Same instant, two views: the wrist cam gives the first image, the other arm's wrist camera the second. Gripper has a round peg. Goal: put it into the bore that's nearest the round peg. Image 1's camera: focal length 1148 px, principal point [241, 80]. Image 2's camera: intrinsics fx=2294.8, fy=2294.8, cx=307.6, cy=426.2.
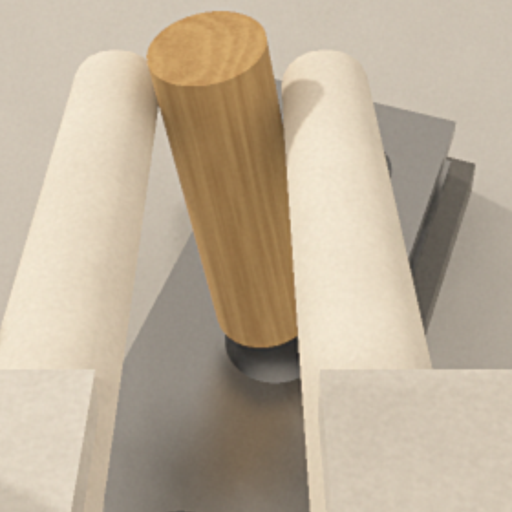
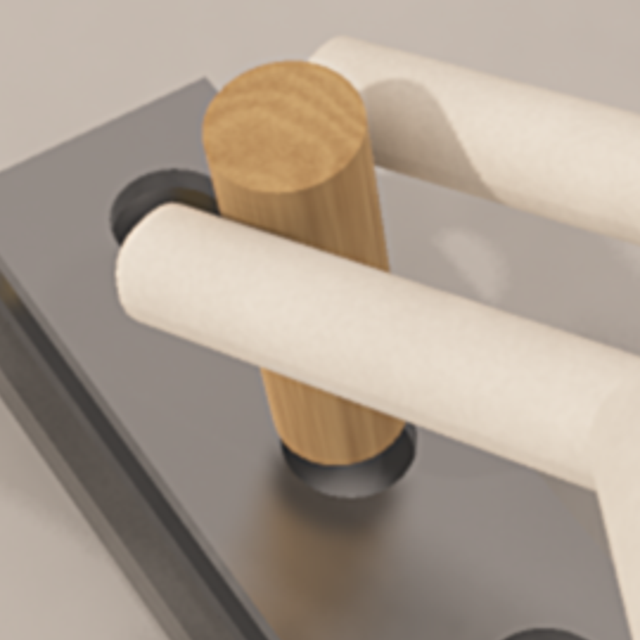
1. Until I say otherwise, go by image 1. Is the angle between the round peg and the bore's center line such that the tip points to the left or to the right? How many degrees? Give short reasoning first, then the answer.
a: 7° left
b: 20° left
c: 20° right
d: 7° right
Tip at [266, 306]
50 mm back along its center line: [211, 70]
If it were straight, that would be at [258, 85]
The difference has a component of 47.1 px to the left
At about 7.34 px/mm, that's 47.1 / 7.34 = 6.4 mm
Its back end leans asin(6.4 / 50) = 7° that way, so its tip points to the right
Final answer: d
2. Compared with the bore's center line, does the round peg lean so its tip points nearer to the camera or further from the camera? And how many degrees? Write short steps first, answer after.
Tip at [266, 306]
50 mm back along its center line: [211, 70]
If it were straight, that would be at [258, 85]
The difference has a component of 19.2 px further from the camera
At about 5.0 px/mm, that's 19.2 / 5.0 = 3.8 mm
Its back end leans asin(3.8 / 50) = 4° that way, so its tip points nearer to the camera
Final answer: 4° nearer
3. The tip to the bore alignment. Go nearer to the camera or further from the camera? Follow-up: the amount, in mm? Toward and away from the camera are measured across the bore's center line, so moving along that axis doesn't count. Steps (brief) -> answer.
Image 1: tip at [266, 306], bore at [274, 339]
Image 2: tip at [340, 404], bore at [349, 439]
Let g be the gap along the axis, d the offset away from image 1's camera, and s the offset to the right in image 1
s ≈ -1.3 mm
In image 1 it looks 5.2 mm out along the axis: 0.56 g + 0.83 d = 5.2
In image 2 it looks -1.2 mm across the axis (right is positive): -0.85 d + 0.53 s = -1.2
Solving: g = 8.4 mm, d = 0.6 mm
Final answer: 0.6 mm nearer
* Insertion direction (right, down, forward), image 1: [0.03, 0.73, 0.68]
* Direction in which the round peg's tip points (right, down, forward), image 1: [0.16, 0.77, 0.62]
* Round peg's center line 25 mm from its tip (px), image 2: [317, 288]
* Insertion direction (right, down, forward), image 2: [-0.02, 0.56, 0.83]
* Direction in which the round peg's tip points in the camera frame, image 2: [0.12, 0.51, 0.85]
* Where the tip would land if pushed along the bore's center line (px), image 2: [338, 443]
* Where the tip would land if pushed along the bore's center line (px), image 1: [267, 335]
